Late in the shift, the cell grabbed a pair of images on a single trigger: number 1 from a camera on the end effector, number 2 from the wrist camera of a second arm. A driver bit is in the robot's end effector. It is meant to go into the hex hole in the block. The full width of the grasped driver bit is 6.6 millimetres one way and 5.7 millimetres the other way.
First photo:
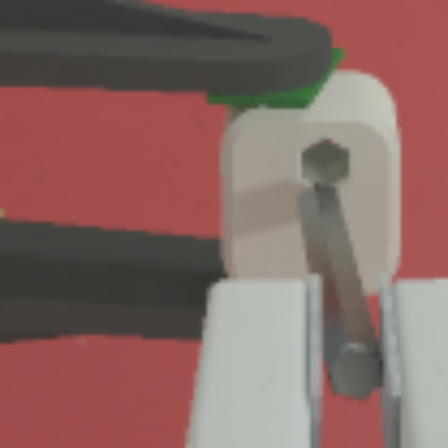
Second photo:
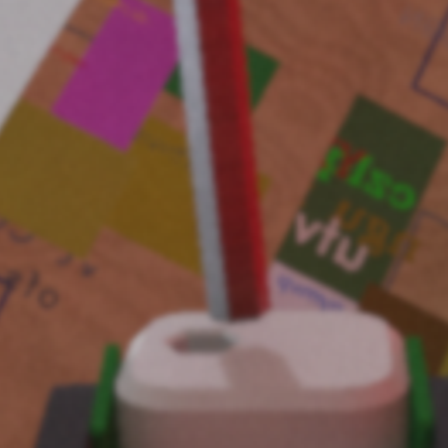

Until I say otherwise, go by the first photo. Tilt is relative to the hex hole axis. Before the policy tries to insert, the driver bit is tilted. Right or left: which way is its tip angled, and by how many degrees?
Left, 4.2 degrees
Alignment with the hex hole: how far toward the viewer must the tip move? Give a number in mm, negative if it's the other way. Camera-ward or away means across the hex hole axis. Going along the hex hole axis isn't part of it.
4.3
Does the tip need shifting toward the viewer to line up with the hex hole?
Yes
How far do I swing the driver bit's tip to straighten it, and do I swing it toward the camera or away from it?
5.0°, toward the camera
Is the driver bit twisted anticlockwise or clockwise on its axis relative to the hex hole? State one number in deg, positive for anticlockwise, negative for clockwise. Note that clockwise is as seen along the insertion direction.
12.8
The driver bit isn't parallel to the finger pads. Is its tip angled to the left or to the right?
Left
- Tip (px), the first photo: (318, 203)
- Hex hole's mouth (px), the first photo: (324, 165)
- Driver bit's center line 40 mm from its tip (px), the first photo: (347, 332)
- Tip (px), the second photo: (241, 316)
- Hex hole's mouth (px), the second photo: (202, 340)
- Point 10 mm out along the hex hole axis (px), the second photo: (198, 250)
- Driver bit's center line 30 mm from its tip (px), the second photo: (210, 29)
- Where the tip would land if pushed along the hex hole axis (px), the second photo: (241, 343)
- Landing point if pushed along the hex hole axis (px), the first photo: (318, 194)
